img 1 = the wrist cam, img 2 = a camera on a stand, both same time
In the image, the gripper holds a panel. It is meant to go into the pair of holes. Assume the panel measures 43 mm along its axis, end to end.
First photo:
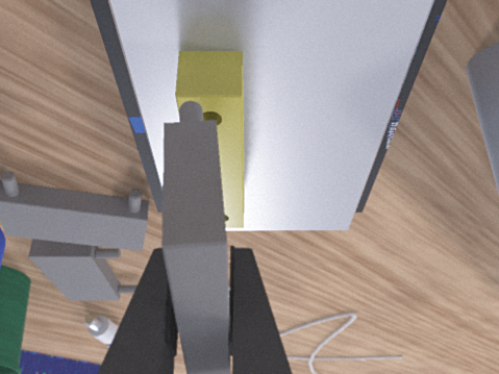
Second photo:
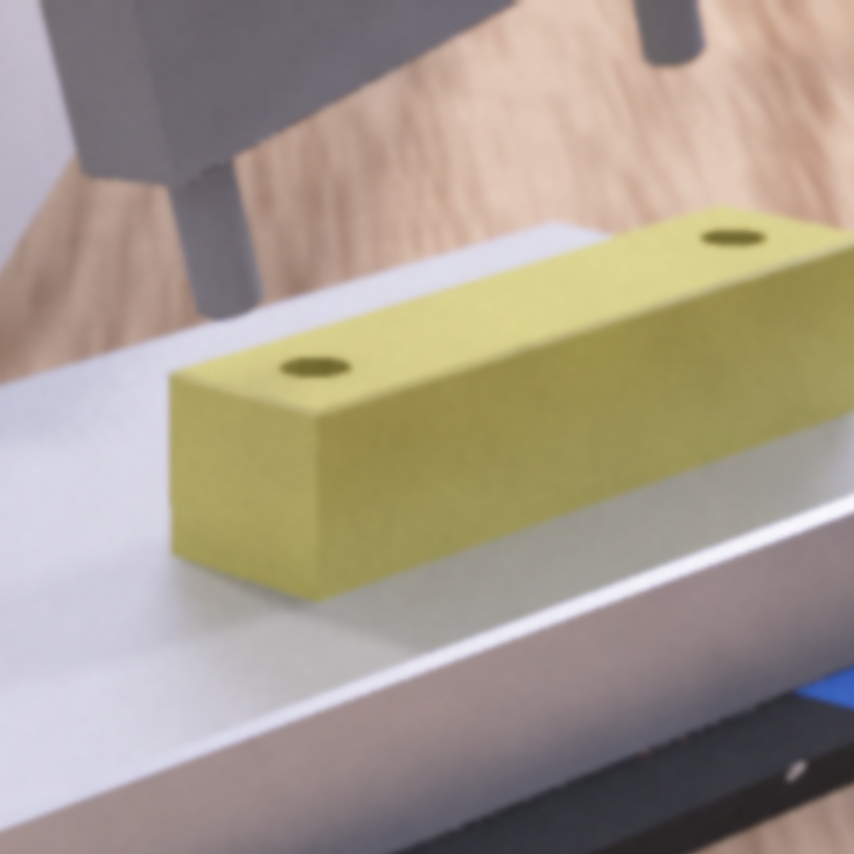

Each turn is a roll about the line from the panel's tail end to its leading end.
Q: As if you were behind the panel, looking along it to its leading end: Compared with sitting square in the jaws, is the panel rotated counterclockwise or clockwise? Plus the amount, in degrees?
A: Clockwise, 1°
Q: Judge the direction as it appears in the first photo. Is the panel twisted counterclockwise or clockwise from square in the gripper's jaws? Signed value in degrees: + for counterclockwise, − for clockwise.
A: -1
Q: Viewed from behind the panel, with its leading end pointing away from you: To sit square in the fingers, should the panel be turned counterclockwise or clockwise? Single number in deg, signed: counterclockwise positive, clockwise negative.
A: 1
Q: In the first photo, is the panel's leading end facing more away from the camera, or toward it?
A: Away
